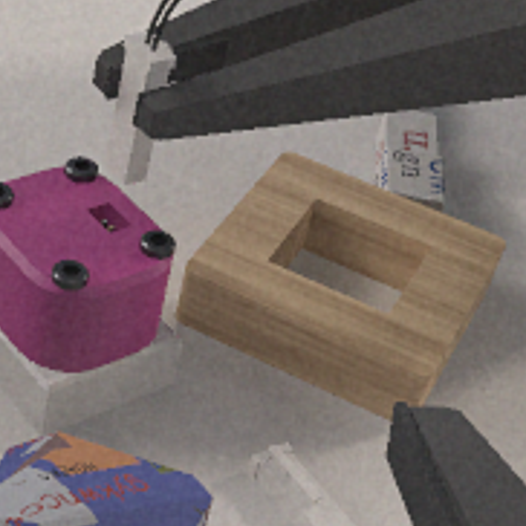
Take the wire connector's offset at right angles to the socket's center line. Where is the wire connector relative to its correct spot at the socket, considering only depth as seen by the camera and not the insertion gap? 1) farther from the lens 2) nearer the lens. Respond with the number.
2
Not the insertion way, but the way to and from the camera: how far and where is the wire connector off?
3 mm too close to the camera
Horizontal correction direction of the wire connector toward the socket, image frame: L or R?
L
